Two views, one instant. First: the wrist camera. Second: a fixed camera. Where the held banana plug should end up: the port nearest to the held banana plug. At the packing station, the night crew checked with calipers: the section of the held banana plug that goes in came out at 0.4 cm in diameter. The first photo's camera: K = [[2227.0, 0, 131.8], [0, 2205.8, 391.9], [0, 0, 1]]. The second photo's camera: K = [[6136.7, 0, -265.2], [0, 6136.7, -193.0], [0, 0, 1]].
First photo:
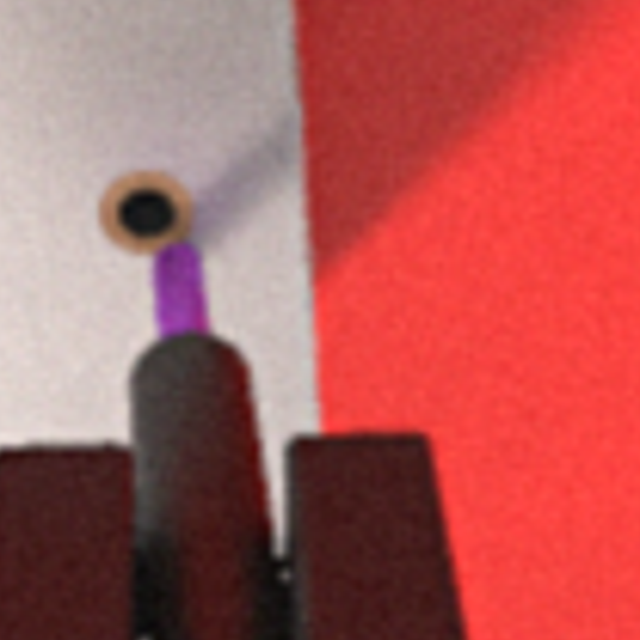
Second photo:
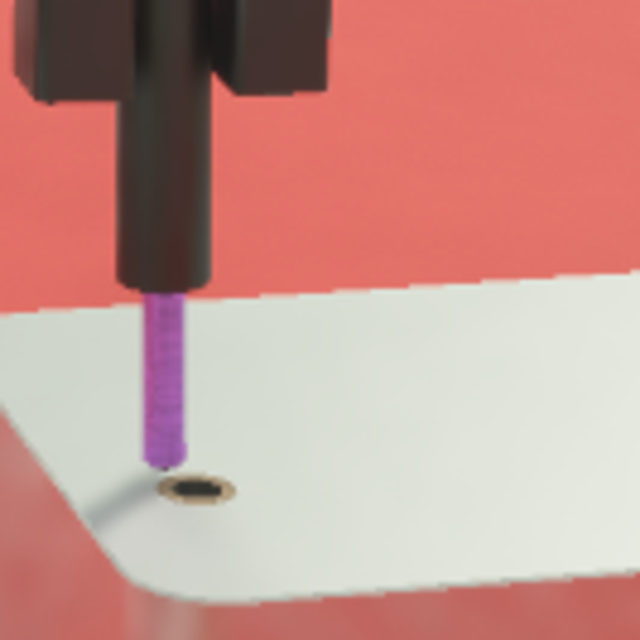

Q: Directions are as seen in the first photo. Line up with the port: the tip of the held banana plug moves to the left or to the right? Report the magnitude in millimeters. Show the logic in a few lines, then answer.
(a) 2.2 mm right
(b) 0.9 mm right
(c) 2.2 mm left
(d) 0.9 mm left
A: Tip at (176, 262), port at (146, 213)
Gap along the axis ≈ 1.1 mm
Pushed straight in, it lands at (176, 255)
Its miss has a component of 29.6 px to the right
Scale that way ≈ 13.31 px/mm
Offset = 29.6 / 13.31 = 2.2 mm
Answer: c

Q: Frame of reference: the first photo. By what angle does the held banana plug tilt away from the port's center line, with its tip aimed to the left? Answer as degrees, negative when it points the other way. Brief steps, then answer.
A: Tip at (176, 262)
30 mm back along its center line: (200, 481)
If it were straight, that would be at (180, 483)
The difference has a component of 20.0 px to the right
At about 15.72 px/mm, that's 20.0 / 15.72 = 1.3 mm
Its tail end leans asin(1.3 / 30) = 2° that way, so its tip points to the left
Answer: 2

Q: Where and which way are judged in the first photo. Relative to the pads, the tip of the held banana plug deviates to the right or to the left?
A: left

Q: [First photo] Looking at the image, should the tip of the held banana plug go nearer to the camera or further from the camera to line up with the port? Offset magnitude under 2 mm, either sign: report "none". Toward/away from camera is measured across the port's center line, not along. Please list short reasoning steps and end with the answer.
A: The first photo: tip at (176, 262), port at (146, 213)
The second photo: tip at (164, 464), port at (196, 489)
Let g be the gap along the axis, d the offset away from the first photo's camera, and s the offset to the right in the first photo
s ≈ 2.2 mm
In the first photo it looks 3.7 mm out along the axis: 0.45 g + 0.89 d - 0.01 s = 3.7
In the second photo it looks 2.1 mm out along the axis: 0.93 g + 0.37 d - 0.09 s = 2.1
Solving: g = 1.0 mm, d = 3.7 mm
Answer: nearer
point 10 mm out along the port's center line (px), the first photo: (146, 277)
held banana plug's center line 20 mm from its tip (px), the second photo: (163, 256)
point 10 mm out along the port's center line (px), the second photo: (201, 385)
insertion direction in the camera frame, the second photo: [-0.02, 0.96, 0.28]
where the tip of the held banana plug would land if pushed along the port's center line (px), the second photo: (163, 475)
